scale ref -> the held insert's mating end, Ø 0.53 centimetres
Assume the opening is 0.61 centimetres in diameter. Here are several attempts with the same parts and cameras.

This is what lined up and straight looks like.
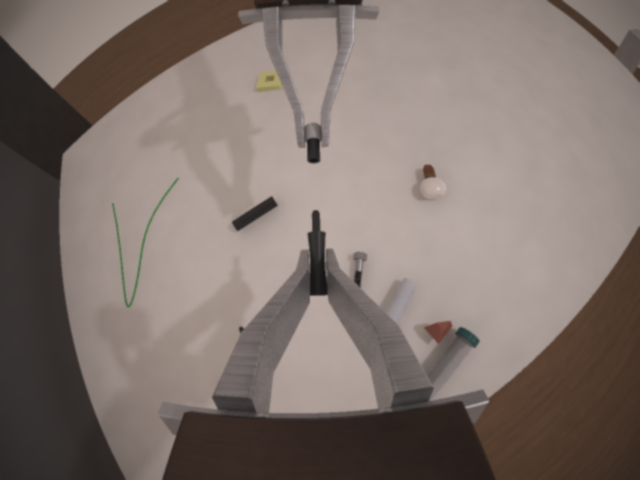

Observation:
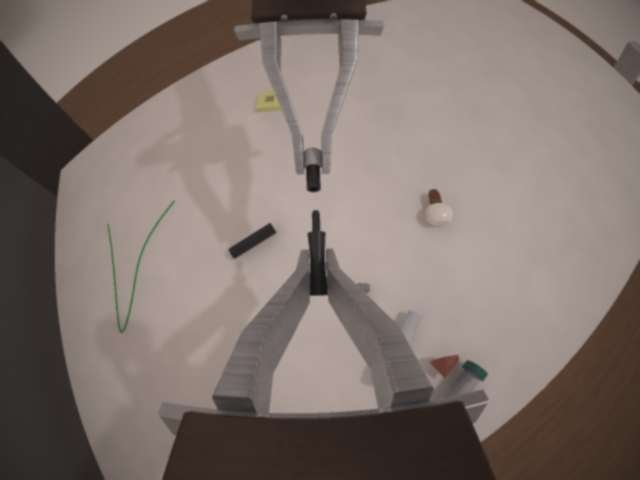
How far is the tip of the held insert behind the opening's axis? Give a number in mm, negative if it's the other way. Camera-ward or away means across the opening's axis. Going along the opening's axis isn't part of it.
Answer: 7.3
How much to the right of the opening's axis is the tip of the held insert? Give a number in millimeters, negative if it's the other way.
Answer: 0.9
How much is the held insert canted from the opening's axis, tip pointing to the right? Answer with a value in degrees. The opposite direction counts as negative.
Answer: 0
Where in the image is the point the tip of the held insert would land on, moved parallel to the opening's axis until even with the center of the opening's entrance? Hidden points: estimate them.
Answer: (315, 194)

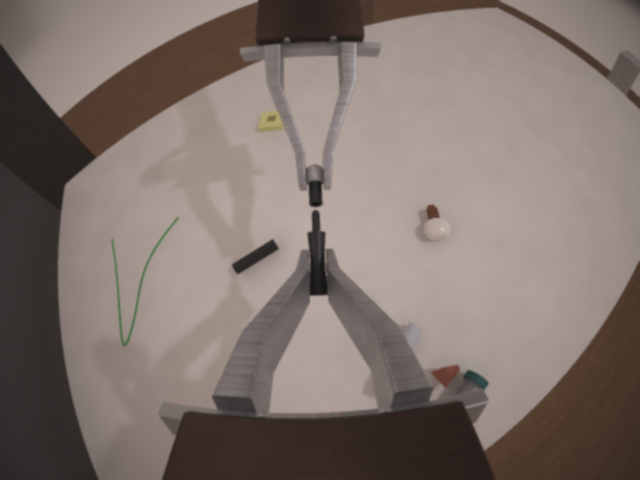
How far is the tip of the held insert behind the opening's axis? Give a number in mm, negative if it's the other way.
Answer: -3.5
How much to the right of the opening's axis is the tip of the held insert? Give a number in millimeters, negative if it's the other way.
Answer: -0.4
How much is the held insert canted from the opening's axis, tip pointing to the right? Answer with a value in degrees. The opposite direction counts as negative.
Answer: 0
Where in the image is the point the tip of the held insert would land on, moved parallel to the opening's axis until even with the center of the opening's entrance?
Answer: (315, 201)

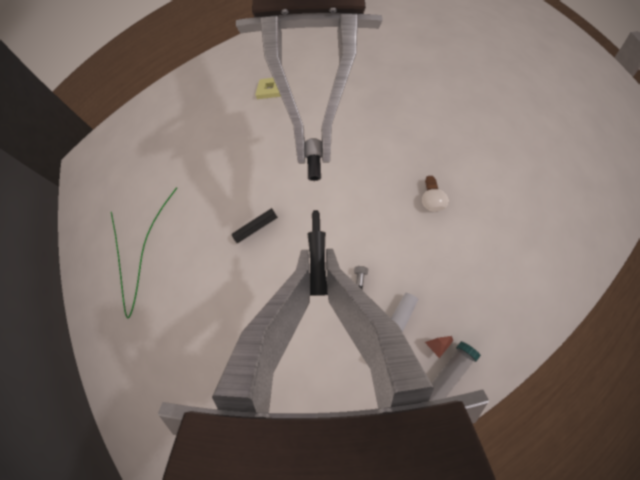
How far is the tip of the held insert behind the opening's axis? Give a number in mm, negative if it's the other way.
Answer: 0.4
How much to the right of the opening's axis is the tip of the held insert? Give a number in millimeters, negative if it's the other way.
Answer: 0.0
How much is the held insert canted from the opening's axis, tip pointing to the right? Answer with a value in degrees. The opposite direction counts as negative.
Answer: 0
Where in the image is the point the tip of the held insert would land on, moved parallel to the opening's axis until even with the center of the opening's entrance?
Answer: (314, 178)
